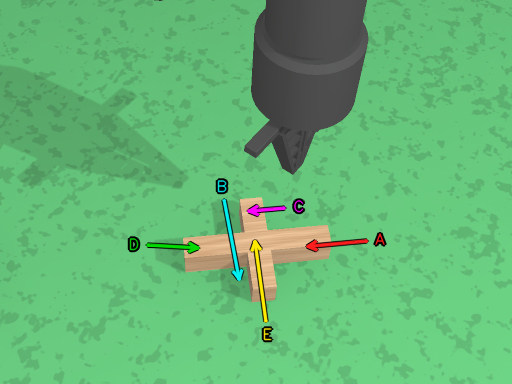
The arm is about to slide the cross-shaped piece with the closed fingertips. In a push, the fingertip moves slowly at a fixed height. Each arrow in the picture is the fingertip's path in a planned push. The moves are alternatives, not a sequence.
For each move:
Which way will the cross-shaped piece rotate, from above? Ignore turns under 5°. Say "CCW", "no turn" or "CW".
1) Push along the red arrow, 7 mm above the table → no turn
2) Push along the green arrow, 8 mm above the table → no turn
